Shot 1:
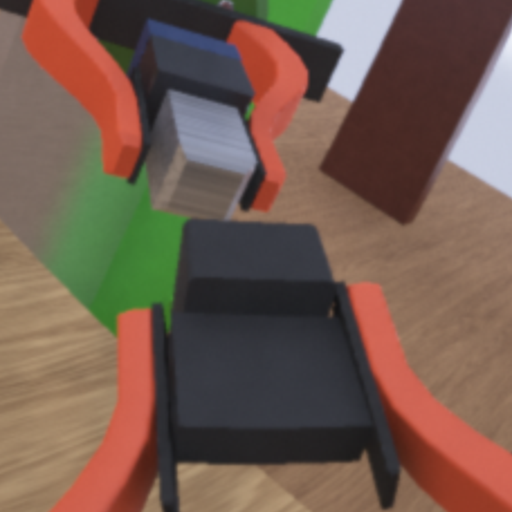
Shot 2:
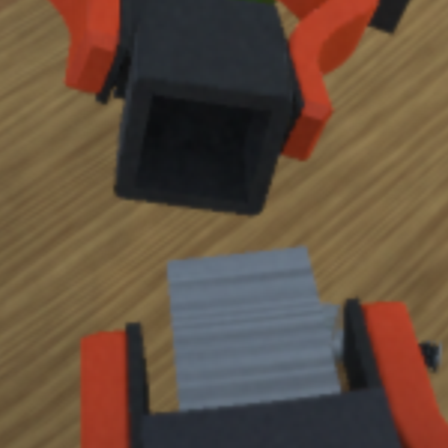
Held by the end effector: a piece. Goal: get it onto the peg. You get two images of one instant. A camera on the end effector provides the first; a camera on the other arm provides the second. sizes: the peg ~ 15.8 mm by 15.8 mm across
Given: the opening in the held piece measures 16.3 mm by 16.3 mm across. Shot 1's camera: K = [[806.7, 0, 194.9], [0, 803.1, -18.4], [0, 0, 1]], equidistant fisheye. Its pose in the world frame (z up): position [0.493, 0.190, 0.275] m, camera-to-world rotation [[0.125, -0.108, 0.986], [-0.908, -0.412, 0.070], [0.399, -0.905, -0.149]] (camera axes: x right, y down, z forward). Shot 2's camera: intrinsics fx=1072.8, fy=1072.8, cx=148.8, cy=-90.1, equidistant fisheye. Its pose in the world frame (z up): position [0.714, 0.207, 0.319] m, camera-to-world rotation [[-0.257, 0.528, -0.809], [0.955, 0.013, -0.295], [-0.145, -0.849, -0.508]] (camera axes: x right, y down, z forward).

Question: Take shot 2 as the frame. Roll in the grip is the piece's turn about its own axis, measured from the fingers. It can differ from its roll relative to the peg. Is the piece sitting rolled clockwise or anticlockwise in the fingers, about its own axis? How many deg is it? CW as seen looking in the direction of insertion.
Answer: Clockwise, 12°
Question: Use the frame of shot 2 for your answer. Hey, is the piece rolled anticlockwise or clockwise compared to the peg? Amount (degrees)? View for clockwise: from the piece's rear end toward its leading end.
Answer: Anticlockwise, 14°
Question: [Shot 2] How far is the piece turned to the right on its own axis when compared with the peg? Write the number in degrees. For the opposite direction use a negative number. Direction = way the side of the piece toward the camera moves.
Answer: 14
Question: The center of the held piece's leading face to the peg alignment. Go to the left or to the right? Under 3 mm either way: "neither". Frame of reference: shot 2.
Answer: neither
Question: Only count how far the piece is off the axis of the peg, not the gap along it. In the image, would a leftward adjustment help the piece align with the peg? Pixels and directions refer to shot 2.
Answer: No
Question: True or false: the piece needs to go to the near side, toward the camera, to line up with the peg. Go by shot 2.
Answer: False
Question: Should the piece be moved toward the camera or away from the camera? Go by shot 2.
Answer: away from the camera
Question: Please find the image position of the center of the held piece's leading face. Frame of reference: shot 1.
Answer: [242, 273]
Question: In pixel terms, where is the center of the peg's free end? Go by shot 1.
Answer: [205, 191]
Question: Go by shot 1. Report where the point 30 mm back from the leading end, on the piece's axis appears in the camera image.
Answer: [266, 407]
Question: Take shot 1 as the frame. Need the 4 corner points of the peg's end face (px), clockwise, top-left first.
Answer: [187, 159], [245, 173], [222, 222], [165, 209]
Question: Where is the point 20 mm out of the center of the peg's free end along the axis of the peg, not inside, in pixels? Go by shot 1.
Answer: [222, 256]
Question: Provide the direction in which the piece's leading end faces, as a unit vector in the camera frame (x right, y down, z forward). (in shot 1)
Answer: [-0.06, -0.30, 0.95]
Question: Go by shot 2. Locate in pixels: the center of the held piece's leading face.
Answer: [201, 150]
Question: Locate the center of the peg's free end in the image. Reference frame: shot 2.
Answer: [237, 290]
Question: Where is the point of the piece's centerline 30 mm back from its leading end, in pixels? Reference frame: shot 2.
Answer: [198, 36]
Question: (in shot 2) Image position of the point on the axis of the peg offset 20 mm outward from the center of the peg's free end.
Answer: [220, 186]
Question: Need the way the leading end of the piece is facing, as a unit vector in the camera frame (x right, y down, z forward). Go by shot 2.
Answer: [-0.03, 0.42, -0.91]
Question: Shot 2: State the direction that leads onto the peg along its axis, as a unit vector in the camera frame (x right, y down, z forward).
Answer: [0.04, 0.41, -0.91]
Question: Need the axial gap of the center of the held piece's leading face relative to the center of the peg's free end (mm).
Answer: 26.1 mm
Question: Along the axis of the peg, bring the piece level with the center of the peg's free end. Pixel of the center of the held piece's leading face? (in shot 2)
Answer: [220, 282]
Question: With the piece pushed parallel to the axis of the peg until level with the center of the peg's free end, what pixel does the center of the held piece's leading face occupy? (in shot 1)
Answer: [218, 187]
